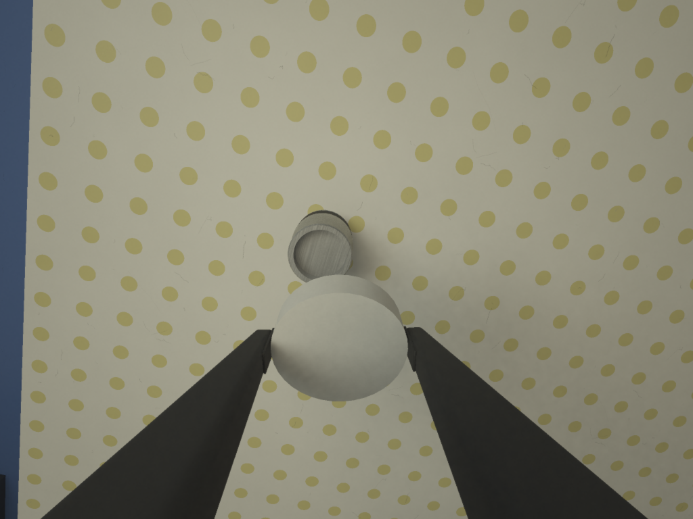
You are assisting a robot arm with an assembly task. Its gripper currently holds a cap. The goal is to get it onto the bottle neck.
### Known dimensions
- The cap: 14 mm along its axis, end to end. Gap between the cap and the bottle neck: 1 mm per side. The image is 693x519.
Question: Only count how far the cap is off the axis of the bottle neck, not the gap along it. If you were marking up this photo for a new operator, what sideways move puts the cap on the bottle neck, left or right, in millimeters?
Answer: Left, 13.3 mm

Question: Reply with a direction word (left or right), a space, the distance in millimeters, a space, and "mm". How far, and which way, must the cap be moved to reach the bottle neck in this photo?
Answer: left 13.3 mm

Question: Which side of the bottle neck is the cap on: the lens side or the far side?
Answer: the far side

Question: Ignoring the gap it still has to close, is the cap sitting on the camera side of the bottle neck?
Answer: No

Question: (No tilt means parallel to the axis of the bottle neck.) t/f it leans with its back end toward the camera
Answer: false
